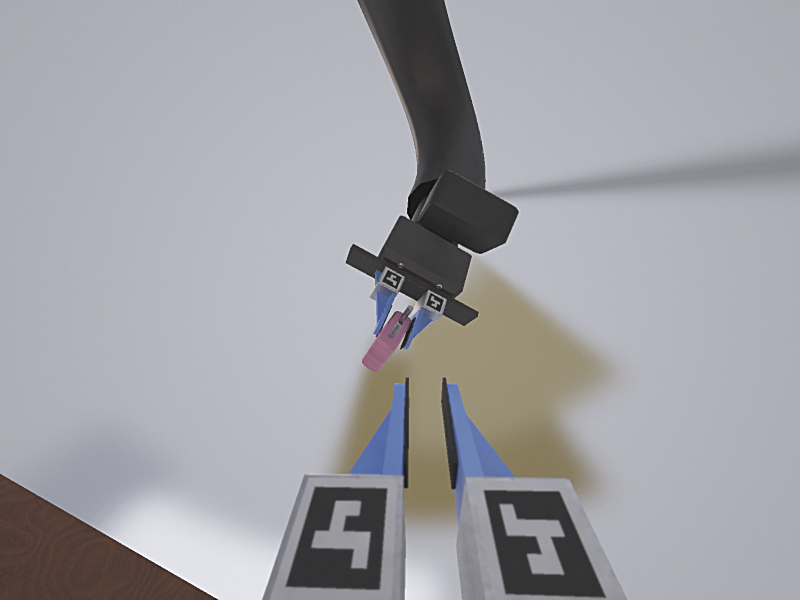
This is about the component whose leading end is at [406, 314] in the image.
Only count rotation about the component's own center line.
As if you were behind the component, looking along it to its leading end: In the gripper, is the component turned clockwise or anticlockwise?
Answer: anticlockwise
